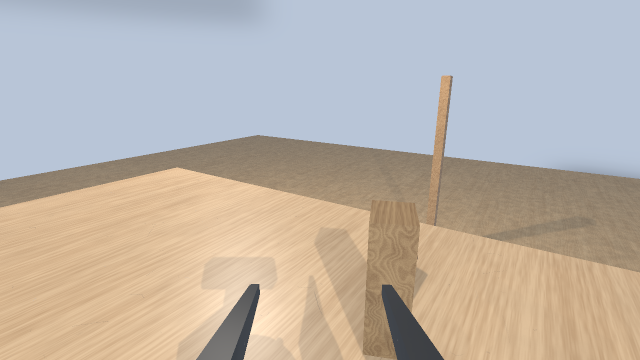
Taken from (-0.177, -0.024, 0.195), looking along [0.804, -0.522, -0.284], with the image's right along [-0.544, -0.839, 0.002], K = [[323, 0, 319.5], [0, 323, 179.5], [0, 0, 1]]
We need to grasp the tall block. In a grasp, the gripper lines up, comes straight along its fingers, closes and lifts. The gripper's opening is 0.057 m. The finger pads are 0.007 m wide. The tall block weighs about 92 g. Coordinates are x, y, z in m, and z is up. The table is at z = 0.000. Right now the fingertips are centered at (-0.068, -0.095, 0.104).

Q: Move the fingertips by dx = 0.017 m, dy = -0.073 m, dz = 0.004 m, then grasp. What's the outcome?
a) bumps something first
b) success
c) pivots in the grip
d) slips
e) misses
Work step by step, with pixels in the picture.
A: Open fingertips: (358, 231) and (450, 231)
Their height above the table: 0.108 m
Way in: clear.
Between the pads: nothing. They close 0.006 m short of it.
Answer: e

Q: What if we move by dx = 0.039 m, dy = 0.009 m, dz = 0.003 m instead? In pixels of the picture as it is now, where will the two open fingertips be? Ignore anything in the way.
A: (215, 253) and (319, 254)
